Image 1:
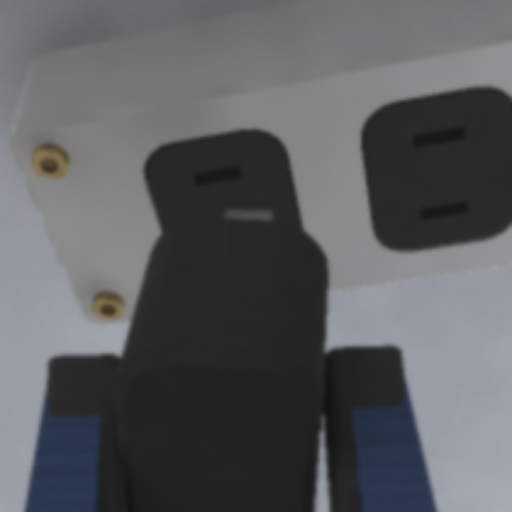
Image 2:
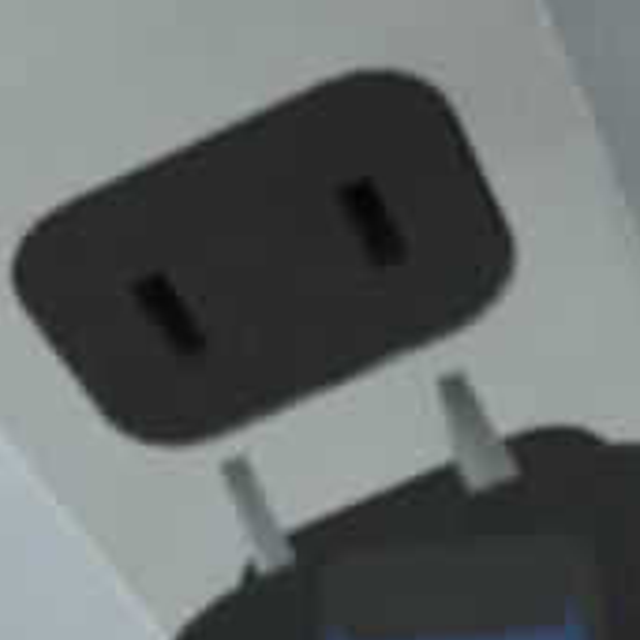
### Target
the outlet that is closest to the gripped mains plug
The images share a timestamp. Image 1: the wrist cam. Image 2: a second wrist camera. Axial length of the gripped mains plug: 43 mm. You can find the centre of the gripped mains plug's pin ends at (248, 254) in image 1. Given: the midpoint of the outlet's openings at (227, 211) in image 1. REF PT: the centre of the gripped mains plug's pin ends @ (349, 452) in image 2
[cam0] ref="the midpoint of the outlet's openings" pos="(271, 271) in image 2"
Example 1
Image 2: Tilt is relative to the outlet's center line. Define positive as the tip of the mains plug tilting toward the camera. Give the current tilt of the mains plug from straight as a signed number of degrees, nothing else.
-4.1

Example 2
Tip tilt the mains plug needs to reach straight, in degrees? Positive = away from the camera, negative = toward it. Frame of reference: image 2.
-4.1°

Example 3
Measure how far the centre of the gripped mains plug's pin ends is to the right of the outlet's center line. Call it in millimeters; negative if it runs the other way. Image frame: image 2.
+1.4

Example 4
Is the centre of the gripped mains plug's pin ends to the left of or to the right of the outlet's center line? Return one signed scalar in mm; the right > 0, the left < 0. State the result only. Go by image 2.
+1.4

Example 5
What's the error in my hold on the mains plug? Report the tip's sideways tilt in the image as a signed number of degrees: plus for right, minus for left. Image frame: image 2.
-7.4°

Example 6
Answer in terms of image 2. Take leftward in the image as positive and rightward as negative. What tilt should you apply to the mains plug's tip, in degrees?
-7.4°

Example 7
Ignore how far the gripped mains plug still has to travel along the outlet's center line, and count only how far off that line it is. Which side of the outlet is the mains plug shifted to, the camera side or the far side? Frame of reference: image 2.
The far side, 3.4 mm.

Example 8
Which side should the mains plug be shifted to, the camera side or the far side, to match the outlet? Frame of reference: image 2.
The camera side, 3.4 mm.

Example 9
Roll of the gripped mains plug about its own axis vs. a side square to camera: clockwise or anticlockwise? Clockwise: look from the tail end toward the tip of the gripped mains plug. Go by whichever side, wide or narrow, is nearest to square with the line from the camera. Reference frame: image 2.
clockwise

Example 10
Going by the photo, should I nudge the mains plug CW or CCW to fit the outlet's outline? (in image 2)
Nudge it 11.5° CCW.

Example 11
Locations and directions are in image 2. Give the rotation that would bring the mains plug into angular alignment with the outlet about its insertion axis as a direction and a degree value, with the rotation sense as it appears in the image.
anticlockwise 11.5 deg
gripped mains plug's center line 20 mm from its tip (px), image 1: (235, 339)
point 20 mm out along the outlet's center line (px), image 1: (223, 302)
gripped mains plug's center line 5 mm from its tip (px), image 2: (379, 511)
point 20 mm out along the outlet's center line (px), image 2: (345, 533)
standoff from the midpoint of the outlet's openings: 11.6 mm
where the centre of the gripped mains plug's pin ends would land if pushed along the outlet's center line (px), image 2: (307, 306)
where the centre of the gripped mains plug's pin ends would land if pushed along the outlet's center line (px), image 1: (249, 203)

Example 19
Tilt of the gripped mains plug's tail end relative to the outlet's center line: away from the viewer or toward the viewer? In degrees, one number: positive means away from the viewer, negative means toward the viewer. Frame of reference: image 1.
-7.3

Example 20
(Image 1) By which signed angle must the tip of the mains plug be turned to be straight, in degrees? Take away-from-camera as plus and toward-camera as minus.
-7.3°
